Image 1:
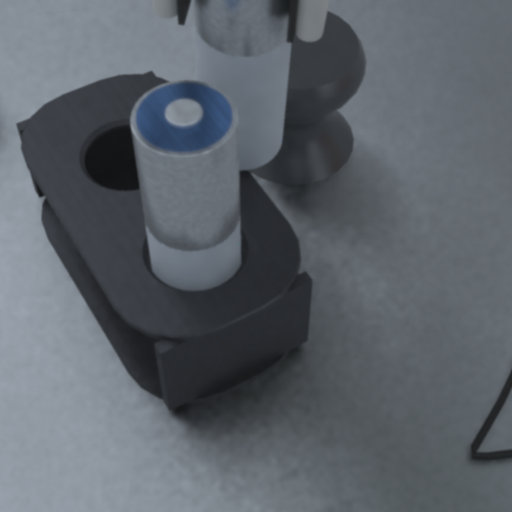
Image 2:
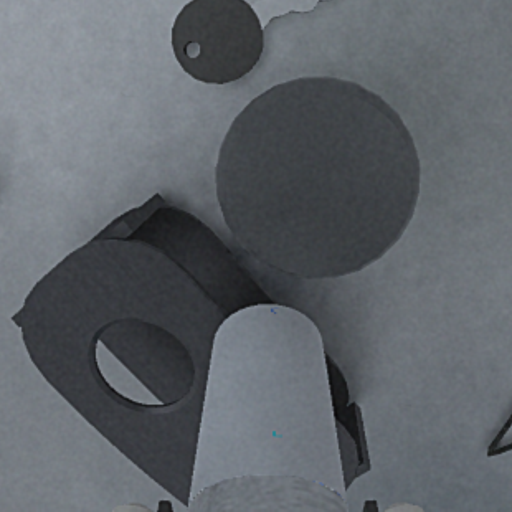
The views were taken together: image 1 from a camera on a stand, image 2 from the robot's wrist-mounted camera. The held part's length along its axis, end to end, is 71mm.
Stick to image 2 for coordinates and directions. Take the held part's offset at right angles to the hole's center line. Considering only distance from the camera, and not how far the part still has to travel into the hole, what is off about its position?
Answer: It is too close to the camera
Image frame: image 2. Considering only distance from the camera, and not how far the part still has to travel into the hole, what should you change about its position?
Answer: Move it farther from the camera
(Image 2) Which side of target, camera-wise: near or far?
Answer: Near.
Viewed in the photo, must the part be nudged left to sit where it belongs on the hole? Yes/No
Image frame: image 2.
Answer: Yes
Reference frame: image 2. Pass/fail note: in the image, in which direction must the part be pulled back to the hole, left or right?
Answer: Left
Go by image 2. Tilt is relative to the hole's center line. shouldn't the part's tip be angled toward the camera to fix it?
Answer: no
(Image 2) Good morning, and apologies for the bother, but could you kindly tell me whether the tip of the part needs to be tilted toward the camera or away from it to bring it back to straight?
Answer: Away
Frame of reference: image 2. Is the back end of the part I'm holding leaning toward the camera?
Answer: No.
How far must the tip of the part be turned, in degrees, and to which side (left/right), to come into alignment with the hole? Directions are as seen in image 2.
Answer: 5 degrees, right
